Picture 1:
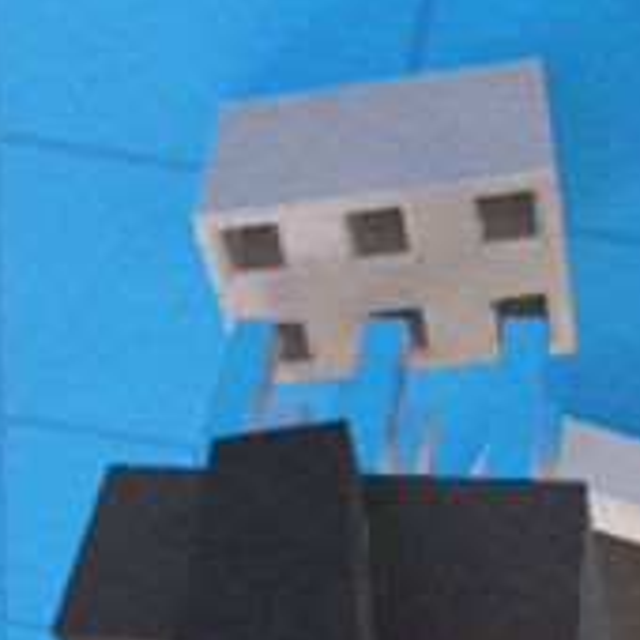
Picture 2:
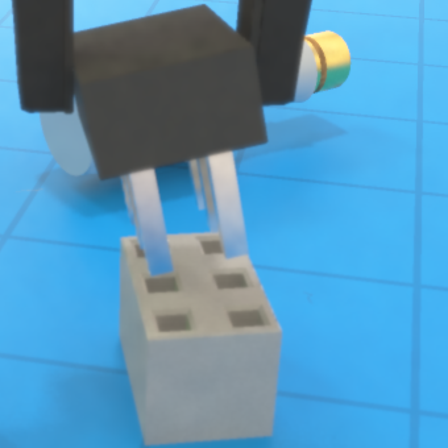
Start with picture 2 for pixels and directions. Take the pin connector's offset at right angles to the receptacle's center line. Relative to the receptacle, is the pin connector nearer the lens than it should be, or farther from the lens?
Nearer
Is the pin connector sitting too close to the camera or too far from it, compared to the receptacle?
Too close
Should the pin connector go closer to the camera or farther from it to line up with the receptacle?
Farther
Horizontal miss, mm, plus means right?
-2.2 mm
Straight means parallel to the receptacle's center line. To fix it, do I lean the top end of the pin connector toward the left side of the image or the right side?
Right side
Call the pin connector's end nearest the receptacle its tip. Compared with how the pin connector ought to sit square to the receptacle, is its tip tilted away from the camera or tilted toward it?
Toward it
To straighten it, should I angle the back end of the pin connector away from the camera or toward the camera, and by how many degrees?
Toward the camera, 7 degrees
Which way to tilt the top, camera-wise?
Toward the camera.
